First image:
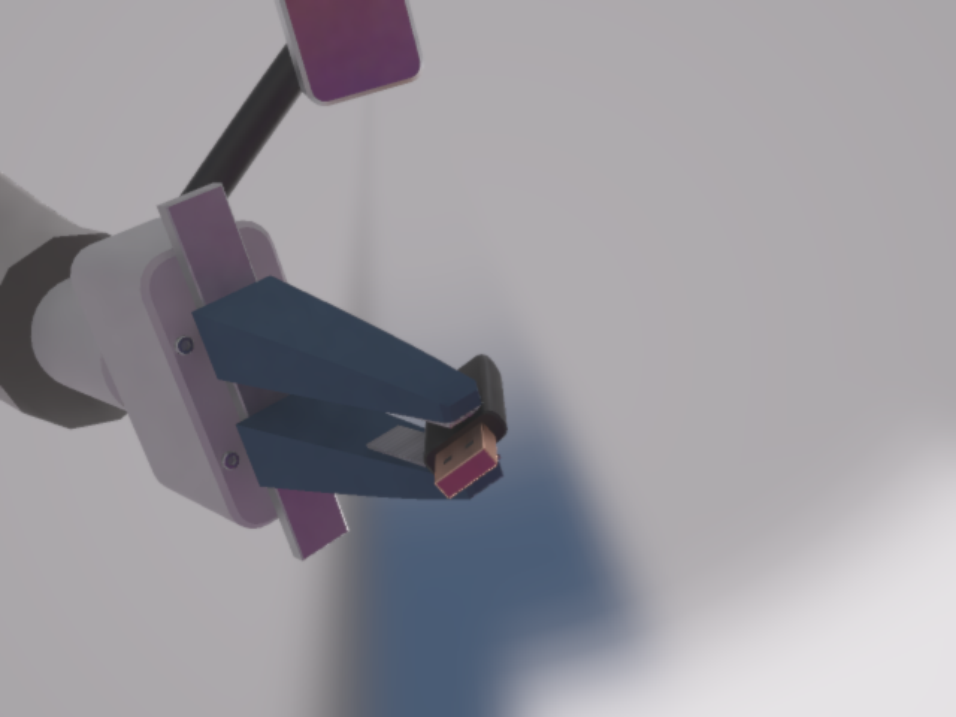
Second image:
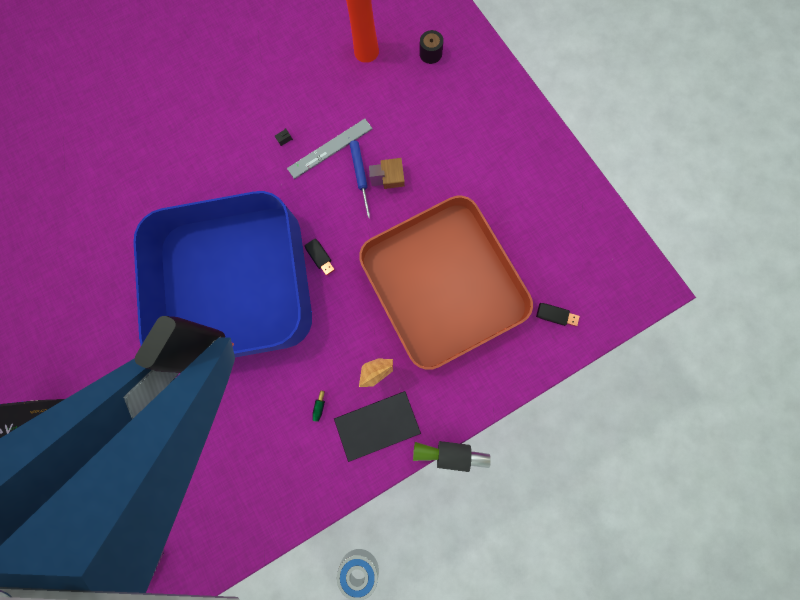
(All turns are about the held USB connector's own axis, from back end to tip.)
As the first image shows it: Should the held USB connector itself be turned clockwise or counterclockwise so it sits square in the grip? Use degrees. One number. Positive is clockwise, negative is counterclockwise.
23
